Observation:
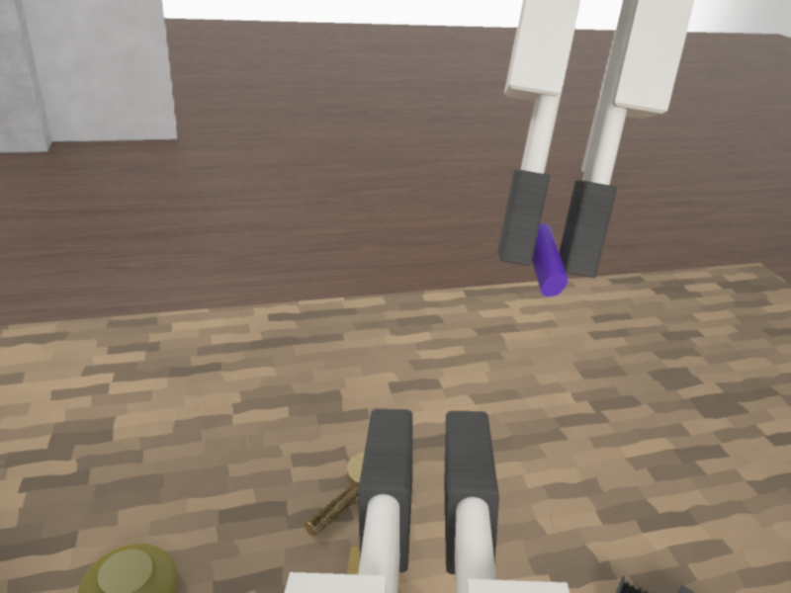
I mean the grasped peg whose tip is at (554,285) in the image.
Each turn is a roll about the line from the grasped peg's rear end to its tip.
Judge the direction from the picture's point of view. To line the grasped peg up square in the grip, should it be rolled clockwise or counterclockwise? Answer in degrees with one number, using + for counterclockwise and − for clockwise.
12
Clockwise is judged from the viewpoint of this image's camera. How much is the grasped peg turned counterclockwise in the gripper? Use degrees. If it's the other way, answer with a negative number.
-12
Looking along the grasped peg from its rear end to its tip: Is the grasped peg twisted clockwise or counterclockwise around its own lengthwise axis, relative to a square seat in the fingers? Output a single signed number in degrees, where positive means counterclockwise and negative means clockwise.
12
